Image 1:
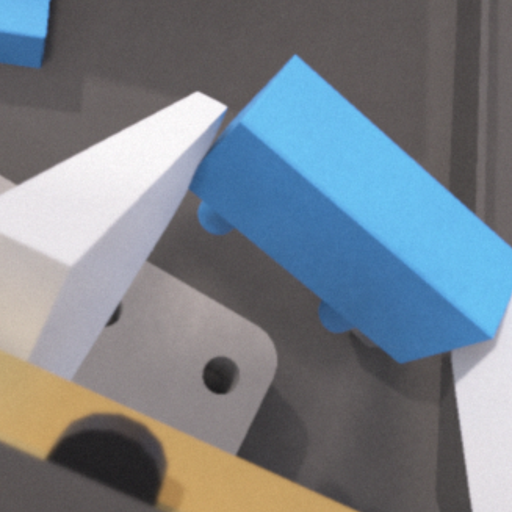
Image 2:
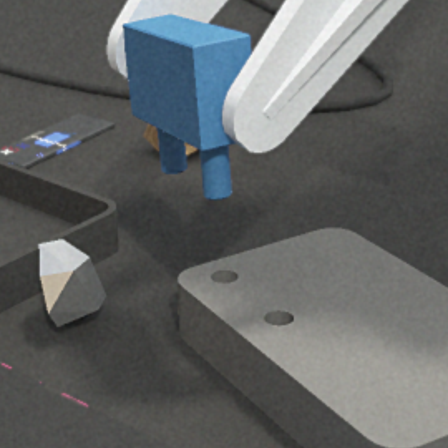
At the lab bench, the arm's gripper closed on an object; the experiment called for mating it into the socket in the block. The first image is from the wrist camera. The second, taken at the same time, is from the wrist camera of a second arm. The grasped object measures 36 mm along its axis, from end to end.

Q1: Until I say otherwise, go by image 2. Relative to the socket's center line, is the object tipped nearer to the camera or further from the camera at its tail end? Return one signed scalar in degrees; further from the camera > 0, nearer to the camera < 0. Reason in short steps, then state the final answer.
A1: Bottom at (195, 183)
30 mm back along its center line: (184, 57)
If it were straight, that would be at (193, 60)
The difference has a component of 4.0 px further from the camera
At about 1.35 px/mm, that's 4.0 / 1.35 = 3.0 mm
Its tail end leans asin(3.0 / 30) = 6° that way, so its bottom points nearer to the camera
Answer: +6
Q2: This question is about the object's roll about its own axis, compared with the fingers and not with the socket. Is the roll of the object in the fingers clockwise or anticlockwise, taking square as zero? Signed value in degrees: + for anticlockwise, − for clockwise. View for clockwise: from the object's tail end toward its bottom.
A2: -10
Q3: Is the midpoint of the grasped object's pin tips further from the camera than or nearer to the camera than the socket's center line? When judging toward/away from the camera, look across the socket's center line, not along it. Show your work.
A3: Image 2: bottom at (195, 183), socket at (250, 296)
Image 1: bottom at (276, 266), socket at (162, 342)
Let g be the gap along the axis, d the offset away from image 2's camera, and s the offset to the right in image 2
s ≈ -14.0 mm
In image 2 it looks 27.6 mm out along the axis: 0.87 g + 0.49 d + 0.01 s = 27.6
In image 1 it looks 5.9 mm across the axis (right is positive): 0.94 d - 0.35 s = 5.9
Solving: g = 31.3 mm, d = 1.1 mm
Answer: further
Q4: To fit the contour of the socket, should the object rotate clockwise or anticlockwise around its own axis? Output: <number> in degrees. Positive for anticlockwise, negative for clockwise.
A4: +6
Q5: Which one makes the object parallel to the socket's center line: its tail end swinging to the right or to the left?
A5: right
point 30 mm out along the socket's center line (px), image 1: (199, 300)
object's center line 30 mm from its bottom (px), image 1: (369, 211)
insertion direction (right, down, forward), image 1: [-0.38, 0.39, 0.84]
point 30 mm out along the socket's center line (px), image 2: (252, 188)
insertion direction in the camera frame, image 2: [0.06, 0.82, 0.57]
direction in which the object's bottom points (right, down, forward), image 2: [0.13, 0.87, 0.48]
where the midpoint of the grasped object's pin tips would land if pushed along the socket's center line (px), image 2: (196, 295)
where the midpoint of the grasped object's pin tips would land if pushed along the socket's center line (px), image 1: (227, 313)
